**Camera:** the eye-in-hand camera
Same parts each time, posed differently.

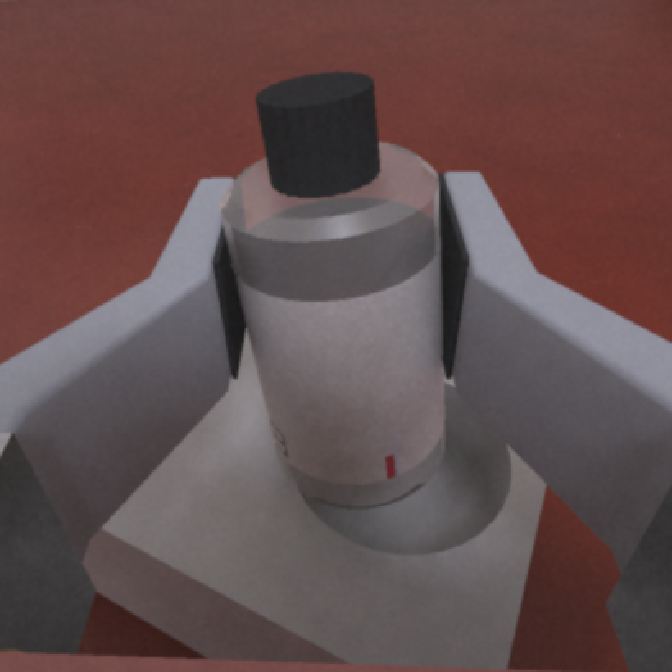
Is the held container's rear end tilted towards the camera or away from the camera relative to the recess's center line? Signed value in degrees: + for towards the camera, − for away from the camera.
-5
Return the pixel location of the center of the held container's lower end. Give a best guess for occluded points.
(360, 444)
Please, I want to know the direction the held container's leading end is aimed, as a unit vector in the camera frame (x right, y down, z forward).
[0.15, 0.85, 0.51]
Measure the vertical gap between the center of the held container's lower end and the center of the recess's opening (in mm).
2 mm

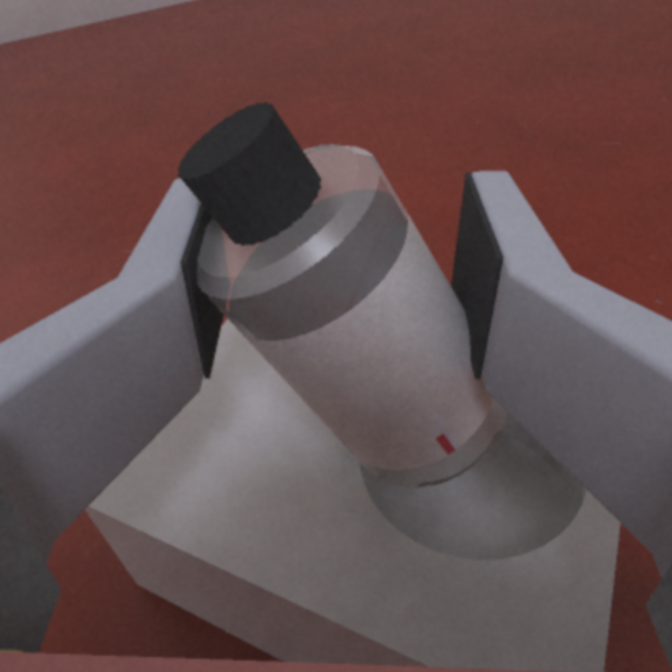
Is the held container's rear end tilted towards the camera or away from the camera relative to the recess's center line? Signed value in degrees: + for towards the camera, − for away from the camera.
5
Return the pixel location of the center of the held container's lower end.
(429, 415)
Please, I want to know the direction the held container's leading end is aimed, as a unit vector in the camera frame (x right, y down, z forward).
[0.52, 0.67, 0.52]
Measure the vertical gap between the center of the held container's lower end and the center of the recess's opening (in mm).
6 mm

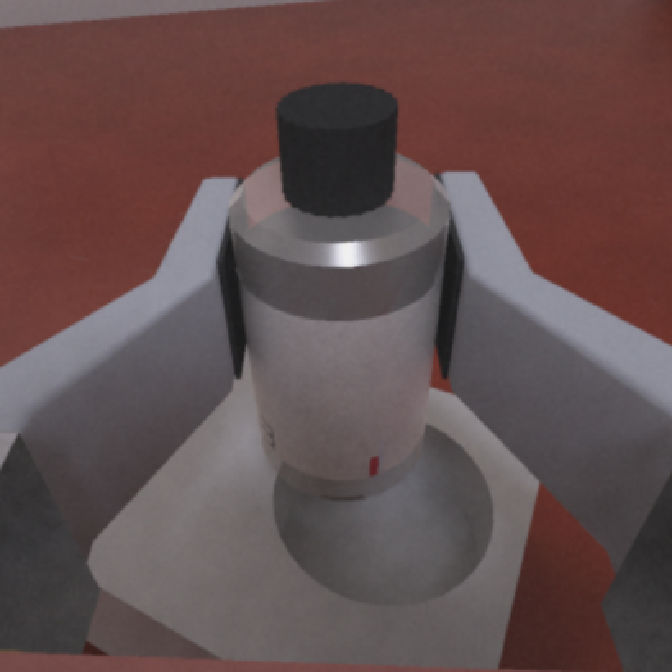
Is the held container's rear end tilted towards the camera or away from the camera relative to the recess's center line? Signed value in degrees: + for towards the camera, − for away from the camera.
2
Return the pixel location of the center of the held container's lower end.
(341, 434)
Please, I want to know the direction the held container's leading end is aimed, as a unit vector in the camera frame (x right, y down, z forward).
[0.06, 0.79, 0.61]
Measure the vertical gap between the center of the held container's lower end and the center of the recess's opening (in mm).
7 mm

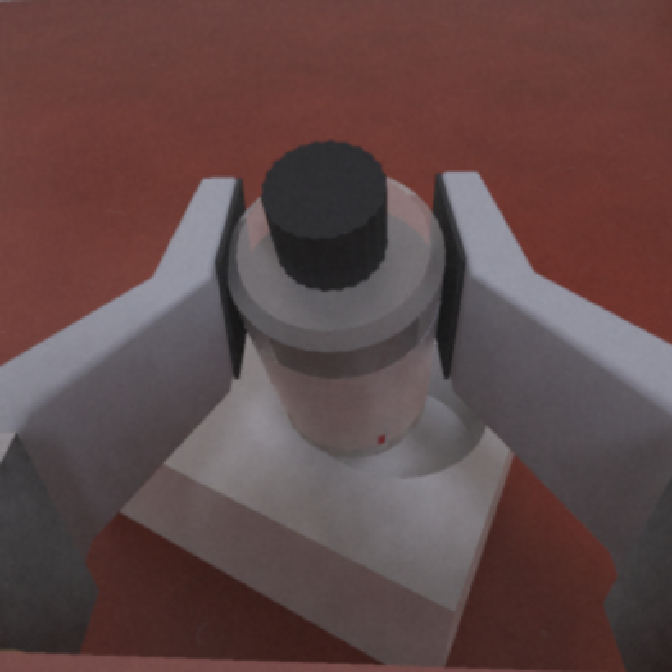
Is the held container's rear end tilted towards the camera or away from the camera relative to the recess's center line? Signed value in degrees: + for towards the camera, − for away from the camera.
21
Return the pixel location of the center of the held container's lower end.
(353, 387)
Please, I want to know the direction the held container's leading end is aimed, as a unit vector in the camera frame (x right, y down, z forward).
[0.14, 0.53, 0.84]
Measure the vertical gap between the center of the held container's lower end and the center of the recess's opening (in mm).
5 mm
